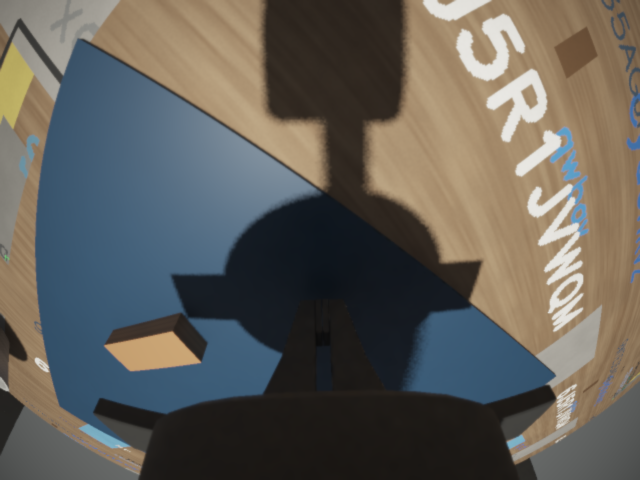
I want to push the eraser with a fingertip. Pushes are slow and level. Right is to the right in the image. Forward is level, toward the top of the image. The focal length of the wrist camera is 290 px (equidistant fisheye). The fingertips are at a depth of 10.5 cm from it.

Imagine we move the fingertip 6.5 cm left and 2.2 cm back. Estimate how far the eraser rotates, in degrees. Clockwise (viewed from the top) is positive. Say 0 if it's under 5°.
0

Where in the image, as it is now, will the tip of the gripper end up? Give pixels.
[179, 338]

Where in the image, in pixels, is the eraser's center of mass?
[151, 345]

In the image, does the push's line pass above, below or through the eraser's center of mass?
Through it
